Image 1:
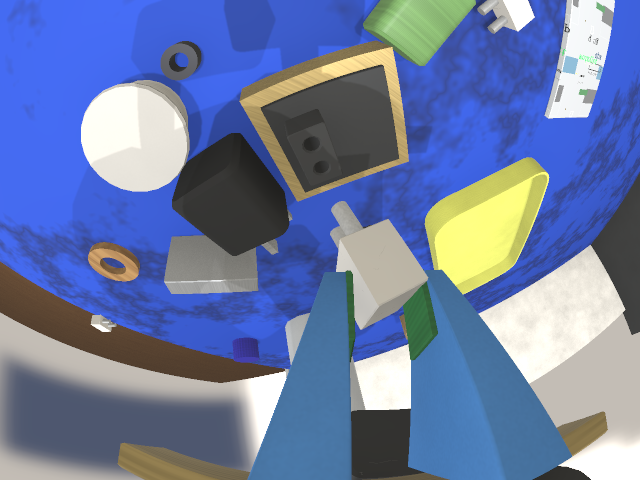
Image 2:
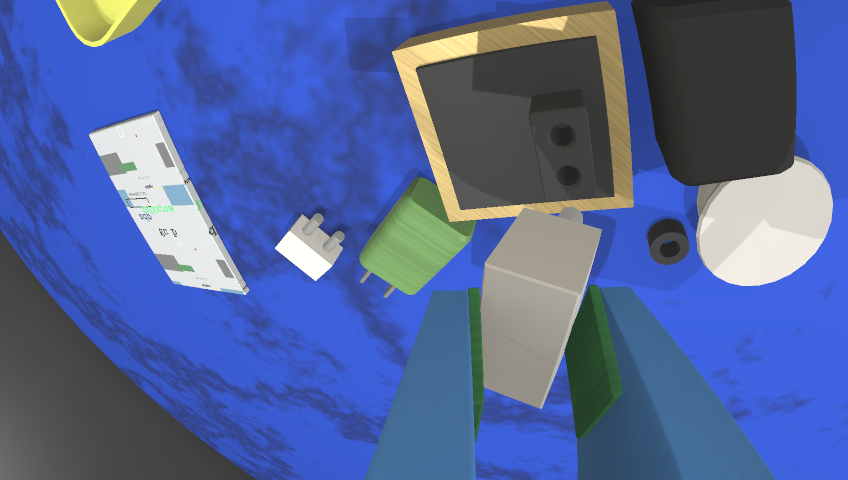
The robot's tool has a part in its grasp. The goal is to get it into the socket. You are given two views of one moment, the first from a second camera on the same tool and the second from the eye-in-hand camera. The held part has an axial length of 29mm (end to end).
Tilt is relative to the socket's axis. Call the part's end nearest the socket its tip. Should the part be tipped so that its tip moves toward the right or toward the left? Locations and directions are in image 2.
Its tip should move toward the left.
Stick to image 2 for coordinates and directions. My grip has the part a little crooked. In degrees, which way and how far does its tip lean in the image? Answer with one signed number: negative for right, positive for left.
-12°
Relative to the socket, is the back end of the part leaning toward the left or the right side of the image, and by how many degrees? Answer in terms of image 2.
Toward the left side, 12 degrees
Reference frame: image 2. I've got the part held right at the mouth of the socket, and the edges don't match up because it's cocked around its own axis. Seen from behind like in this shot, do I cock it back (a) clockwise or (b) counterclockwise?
b
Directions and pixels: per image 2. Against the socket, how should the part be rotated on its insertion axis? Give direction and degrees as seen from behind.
Anticlockwise 16°
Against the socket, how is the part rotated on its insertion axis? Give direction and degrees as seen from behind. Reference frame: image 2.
Clockwise 16°
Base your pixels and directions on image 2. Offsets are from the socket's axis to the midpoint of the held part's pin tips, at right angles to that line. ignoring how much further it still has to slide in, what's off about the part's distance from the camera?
it's too far
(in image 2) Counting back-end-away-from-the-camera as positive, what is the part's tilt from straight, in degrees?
-9 degrees
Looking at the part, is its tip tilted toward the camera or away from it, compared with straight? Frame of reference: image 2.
away
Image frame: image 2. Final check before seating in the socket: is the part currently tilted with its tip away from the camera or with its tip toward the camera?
It is tilted with its tip 9° away from the camera.
